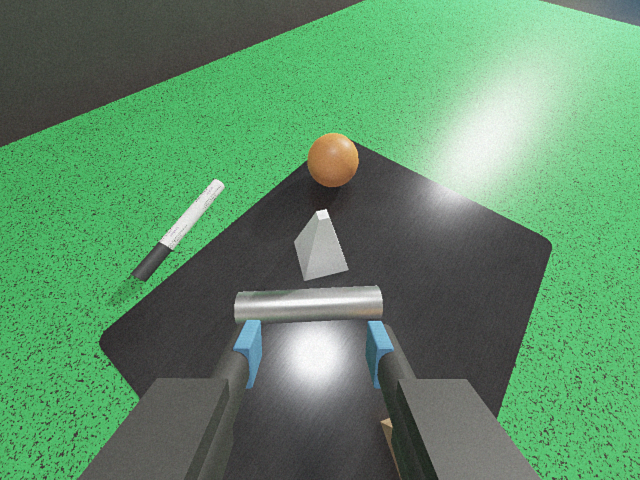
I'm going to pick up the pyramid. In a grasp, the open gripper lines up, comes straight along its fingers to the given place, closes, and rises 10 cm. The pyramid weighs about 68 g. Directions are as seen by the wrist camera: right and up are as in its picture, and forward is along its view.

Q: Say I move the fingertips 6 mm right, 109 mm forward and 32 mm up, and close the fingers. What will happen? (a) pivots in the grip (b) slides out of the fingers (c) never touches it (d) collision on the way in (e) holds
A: c

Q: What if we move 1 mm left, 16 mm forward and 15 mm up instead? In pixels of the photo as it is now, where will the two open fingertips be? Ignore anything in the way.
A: [267, 298] and [358, 299]

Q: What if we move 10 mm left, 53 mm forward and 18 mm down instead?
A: [265, 333] and [337, 334]

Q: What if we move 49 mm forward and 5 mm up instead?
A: [278, 301] and [352, 302]

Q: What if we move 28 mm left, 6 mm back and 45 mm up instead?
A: [195, 241] and [305, 242]
